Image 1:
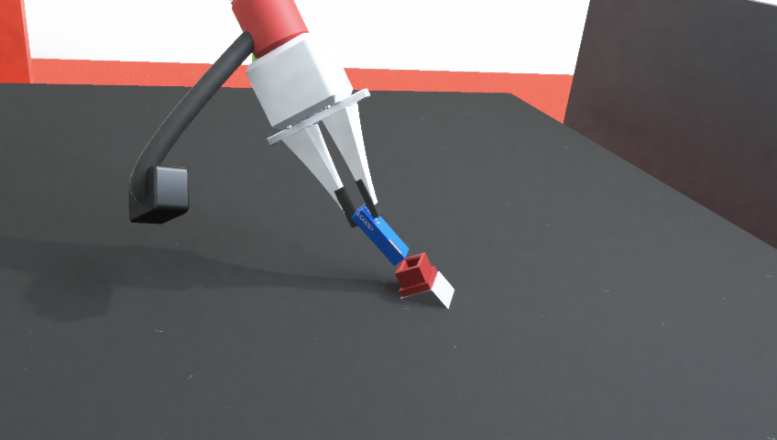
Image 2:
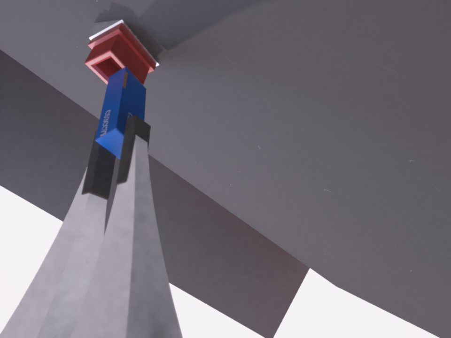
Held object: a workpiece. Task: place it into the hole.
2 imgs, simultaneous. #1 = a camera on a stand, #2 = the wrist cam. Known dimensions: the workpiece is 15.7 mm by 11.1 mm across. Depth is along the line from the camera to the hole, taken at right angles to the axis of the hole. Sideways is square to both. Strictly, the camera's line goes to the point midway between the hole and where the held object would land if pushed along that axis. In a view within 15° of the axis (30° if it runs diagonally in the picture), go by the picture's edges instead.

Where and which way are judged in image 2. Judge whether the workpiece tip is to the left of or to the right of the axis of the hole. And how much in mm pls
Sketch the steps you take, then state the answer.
Tip at (128, 82), hole at (114, 74)
Gap along the axis ≈ 3.6 mm
Pushed straight in, it lands at (130, 78)
Its miss has a component of 15.8 px to the right
Scale that way ≈ 2.05 px/mm
Offset = 15.8 / 2.05 = 7.7 mm
=> right, 7.7 mm
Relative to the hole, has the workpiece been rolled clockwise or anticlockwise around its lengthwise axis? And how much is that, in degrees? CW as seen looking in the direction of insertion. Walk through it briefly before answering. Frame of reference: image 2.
Across its tip, its midline runs from (117, 71) to (138, 93)
Matched to the hole, that would run from (117, 71) to (138, 93)
So it's rolled about 0°
=> 0°
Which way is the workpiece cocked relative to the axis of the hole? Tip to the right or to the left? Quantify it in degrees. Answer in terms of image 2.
left, 7°
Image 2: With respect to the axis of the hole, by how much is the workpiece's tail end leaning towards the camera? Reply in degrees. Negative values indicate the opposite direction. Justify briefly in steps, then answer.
If it were straight, the workpiece would be seen about 48° from end-on
It's seen about 32° from end-on
Its tail end leans 48 - 32 = 16° nearer to the camera, so its tip points further from the camera
=> 16
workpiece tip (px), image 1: (401, 257)
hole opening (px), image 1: (410, 262)
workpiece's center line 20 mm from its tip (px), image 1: (384, 238)
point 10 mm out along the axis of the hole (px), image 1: (404, 250)
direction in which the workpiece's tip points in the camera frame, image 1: [0.65, 0.74, 0.18]
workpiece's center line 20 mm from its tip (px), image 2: (125, 105)
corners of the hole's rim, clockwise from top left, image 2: (94, 66), (110, 58), (133, 82), (117, 89)
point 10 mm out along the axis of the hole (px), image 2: (108, 87)
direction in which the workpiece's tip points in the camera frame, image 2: [-0.15, -0.74, 0.65]
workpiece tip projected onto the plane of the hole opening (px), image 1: (403, 261)
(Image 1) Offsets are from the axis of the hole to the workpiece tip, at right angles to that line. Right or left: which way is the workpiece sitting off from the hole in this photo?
left
